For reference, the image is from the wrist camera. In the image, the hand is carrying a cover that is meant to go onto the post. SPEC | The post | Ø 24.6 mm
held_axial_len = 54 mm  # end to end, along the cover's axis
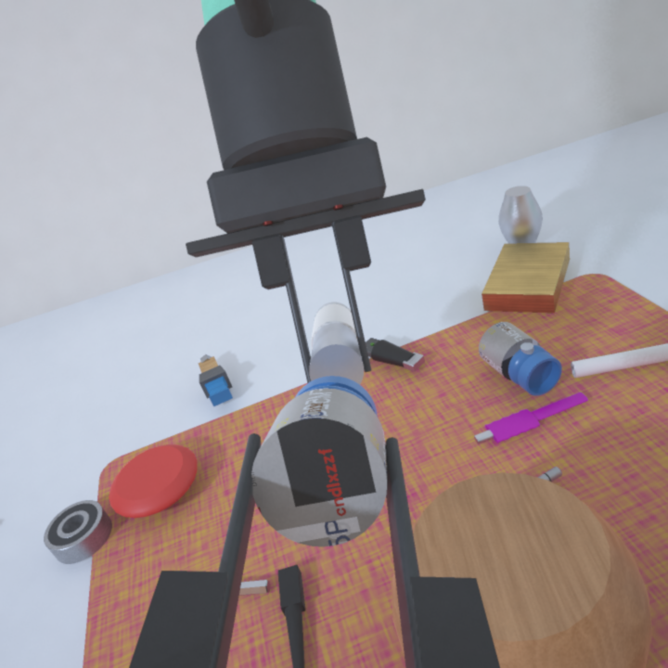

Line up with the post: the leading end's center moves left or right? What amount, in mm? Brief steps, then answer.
Leading end at (333, 418), post at (336, 371)
Gap along the axis ≈ 63.7 mm
Pushed straight on, it lands at (332, 374)
Its miss has a component of 4.0 px left
Scale that way ≈ 2.23 px/mm
Offset = 4.0 / 2.23 = 1.8 mm
Answer: 1.8 mm right
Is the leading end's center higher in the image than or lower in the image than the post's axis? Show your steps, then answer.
Leading end at (333, 418), post at (336, 371)
Gap along the axis ≈ 63.7 mm
Pushed straight on, it lands at (332, 374)
Its miss has a component of 2.8 px down in the image
Scale that way ≈ 2.17 px/mm
Offset = 2.8 / 2.17 = 1.3 mm
Answer: lower
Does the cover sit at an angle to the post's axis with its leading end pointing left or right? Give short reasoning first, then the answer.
Leading end at (333, 418)
50 mm back along its center line: (320, 477)
If it were straight, that would be at (334, 478)
The difference has a component of 14.7 px left
At about 3.83 px/mm, that's 14.7 / 3.83 = 3.8 mm
Its rear end leans asin(3.8 / 50) = 4° that way, so its leading end points right
Answer: right
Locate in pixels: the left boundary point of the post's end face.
(309, 371)
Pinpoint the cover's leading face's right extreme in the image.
(377, 419)
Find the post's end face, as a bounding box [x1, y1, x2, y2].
[309, 344, 363, 397]
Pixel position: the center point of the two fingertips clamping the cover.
(322, 454)
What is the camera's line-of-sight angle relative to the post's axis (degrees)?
14
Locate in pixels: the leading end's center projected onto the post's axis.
(338, 414)
